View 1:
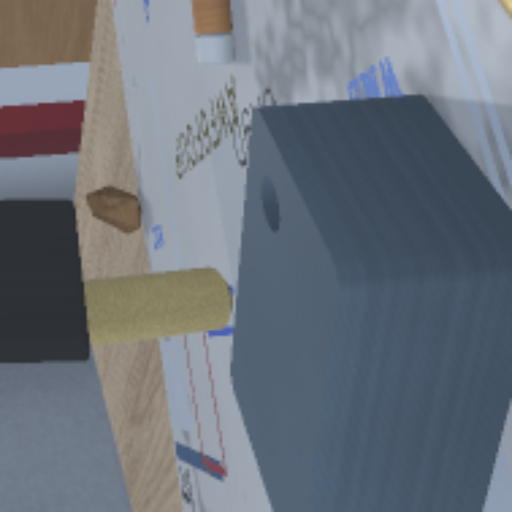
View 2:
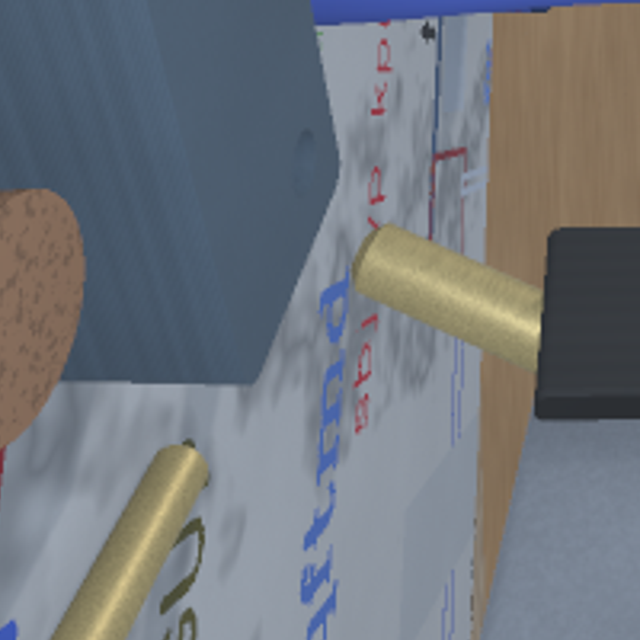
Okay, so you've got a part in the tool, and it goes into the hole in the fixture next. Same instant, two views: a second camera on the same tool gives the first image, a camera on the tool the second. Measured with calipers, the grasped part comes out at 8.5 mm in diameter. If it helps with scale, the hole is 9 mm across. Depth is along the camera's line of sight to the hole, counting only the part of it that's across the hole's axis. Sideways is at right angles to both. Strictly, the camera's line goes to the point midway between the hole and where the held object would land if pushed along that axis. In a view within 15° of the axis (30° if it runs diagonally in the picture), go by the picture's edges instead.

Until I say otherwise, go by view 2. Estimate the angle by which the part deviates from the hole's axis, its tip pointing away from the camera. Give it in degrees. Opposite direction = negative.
0
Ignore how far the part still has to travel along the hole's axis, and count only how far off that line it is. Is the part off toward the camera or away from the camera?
toward the camera
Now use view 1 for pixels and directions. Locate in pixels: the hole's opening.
[270, 203]
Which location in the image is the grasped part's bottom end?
[222, 296]
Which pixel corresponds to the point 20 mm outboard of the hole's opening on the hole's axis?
[151, 213]
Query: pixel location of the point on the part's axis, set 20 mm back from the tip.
[105, 310]
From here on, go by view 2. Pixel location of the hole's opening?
[304, 163]
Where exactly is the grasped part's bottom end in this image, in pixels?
[363, 252]
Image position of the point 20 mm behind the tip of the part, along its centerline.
[512, 319]
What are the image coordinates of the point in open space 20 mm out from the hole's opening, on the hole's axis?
[449, 165]
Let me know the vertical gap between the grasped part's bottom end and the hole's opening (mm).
12.9 mm
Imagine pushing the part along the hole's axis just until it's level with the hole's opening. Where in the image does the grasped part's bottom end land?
[259, 250]
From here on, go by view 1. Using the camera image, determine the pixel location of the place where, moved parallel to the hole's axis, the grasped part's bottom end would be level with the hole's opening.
[305, 289]
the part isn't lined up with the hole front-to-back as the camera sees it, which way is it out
forward, toward the camera
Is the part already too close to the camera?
Yes
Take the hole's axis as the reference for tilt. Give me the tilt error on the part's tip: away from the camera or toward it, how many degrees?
Away from the camera, 21°
